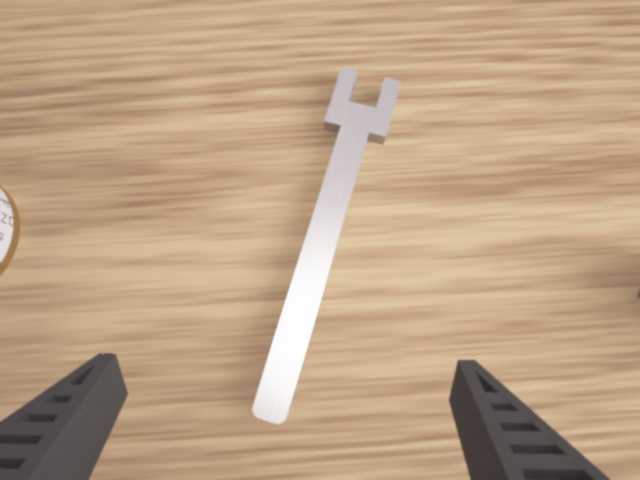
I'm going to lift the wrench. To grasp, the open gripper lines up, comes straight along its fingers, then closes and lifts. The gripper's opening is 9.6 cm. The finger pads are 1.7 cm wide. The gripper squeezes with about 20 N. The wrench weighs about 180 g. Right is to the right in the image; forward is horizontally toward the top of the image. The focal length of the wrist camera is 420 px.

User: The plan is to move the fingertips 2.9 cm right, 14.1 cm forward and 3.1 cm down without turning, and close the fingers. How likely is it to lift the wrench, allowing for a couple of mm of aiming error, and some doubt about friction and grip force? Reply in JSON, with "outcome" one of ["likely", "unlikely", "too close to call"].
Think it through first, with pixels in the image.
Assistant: Open fingertips: (257, 45) and (469, 47)
Their height above the table: 3.1 cm
Way in: clear.
Between the pads: nothing. They close 2.3 cm to the side of it.
Answer: {"outcome": "unlikely"}
